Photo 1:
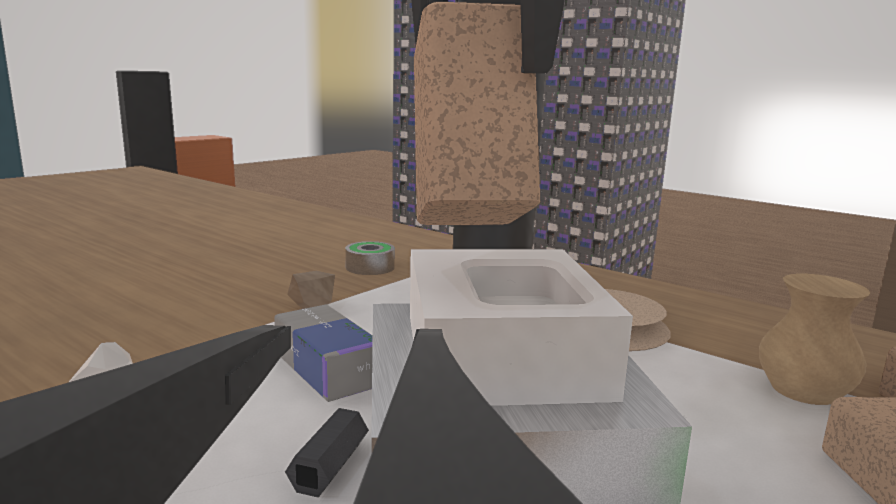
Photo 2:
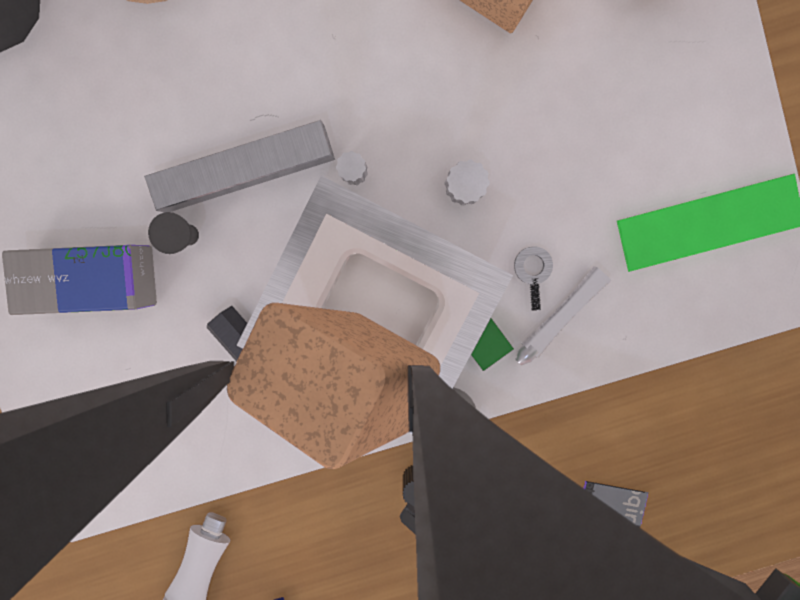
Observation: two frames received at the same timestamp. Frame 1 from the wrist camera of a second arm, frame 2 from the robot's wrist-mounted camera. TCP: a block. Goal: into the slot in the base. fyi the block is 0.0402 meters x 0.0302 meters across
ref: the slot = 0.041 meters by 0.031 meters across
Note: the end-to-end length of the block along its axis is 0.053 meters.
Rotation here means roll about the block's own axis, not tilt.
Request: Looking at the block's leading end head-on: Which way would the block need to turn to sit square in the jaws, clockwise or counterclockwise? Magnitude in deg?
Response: 27° clockwise
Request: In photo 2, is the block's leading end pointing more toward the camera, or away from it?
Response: Away
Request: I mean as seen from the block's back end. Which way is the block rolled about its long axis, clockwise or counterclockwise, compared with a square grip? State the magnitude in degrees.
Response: 27° clockwise
